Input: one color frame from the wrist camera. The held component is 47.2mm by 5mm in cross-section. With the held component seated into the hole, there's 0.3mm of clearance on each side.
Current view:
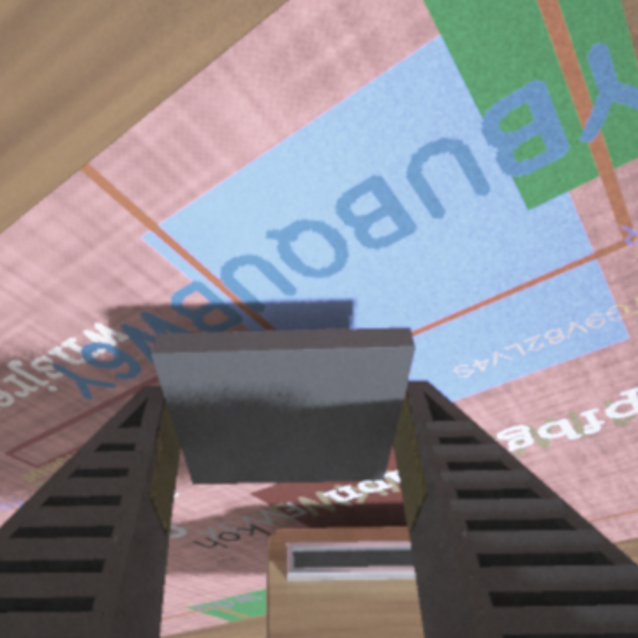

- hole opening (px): [372, 556]
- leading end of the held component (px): [287, 473]
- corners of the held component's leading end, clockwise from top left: [194, 466], [381, 462], [384, 481], [192, 485]
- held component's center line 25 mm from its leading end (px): [285, 419]
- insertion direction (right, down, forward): [0.03, 0.70, 0.72]
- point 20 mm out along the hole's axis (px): [380, 531]
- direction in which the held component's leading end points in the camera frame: [0.04, 0.70, 0.71]
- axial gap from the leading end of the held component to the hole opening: 43.3 mm
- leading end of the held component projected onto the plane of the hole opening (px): [289, 538]
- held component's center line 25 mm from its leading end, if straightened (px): [286, 420]
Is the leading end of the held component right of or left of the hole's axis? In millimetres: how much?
25.6 mm left
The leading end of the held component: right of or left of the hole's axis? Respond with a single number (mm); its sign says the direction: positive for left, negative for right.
25.6
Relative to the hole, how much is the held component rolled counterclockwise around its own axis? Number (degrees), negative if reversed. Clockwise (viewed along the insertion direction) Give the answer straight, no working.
0
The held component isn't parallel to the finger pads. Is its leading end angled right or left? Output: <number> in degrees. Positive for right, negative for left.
0
